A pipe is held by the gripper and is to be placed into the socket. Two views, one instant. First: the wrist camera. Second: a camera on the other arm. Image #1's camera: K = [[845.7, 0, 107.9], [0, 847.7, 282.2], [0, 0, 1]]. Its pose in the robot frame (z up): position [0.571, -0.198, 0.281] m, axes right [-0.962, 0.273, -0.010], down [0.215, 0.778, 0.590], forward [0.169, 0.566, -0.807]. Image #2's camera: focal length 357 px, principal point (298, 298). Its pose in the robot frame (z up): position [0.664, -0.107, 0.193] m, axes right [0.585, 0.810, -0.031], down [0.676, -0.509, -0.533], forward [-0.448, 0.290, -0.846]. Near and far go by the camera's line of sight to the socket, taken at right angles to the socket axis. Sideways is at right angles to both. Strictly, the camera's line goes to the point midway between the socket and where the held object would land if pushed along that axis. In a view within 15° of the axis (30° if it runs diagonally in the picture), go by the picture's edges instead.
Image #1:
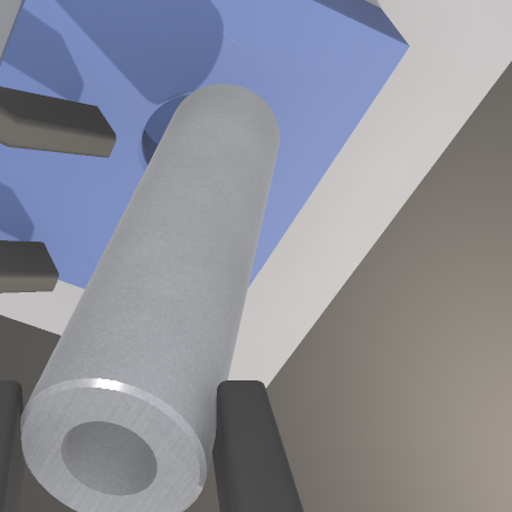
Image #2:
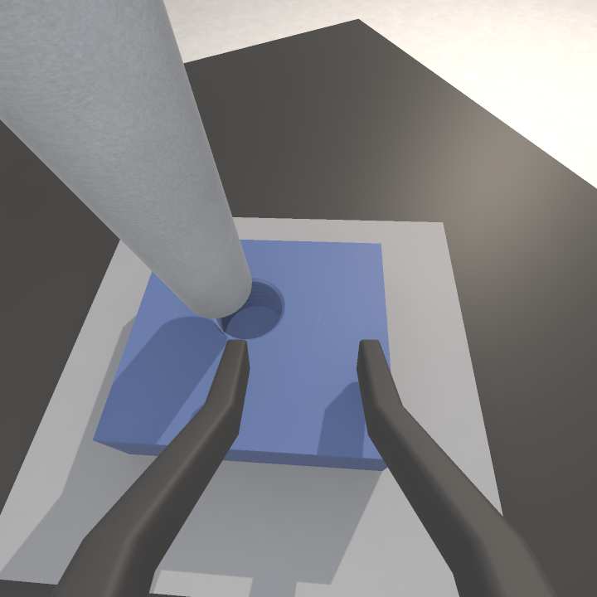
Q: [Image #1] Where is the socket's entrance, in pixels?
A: (193, 144)
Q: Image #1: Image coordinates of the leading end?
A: (224, 137)
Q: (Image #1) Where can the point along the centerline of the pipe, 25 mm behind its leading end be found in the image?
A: (210, 175)
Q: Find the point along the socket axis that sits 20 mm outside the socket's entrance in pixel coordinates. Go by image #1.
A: (198, 177)
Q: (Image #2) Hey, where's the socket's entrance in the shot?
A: (248, 307)
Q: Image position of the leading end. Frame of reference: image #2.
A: (216, 284)
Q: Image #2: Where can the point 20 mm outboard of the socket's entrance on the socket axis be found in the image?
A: (241, 282)
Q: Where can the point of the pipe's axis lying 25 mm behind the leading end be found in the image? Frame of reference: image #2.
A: (201, 260)
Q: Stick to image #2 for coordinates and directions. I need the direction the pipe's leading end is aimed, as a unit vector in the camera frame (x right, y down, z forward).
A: [-0.01, 0.31, 0.95]
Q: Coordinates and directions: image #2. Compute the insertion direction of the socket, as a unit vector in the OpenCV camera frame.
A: [0.03, 0.53, 0.85]
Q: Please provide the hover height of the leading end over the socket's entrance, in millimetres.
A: 15
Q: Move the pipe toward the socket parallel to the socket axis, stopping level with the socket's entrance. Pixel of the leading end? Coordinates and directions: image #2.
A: (223, 302)
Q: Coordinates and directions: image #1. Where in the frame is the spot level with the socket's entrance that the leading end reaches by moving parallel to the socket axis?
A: (218, 113)
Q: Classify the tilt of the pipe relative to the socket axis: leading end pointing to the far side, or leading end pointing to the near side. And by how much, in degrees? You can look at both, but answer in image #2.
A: 13.9° to the far side
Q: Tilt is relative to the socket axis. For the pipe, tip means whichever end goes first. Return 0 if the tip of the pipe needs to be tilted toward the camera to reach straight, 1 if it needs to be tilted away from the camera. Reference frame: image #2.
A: 0
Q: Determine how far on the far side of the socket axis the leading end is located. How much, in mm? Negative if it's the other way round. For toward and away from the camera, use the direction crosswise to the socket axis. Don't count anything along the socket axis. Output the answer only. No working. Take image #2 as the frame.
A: 7
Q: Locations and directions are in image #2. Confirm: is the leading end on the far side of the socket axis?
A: Yes
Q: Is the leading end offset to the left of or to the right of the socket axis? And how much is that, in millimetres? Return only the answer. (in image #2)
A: 10 mm left
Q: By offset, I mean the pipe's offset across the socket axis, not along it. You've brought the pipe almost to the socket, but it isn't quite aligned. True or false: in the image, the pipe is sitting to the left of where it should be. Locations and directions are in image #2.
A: True
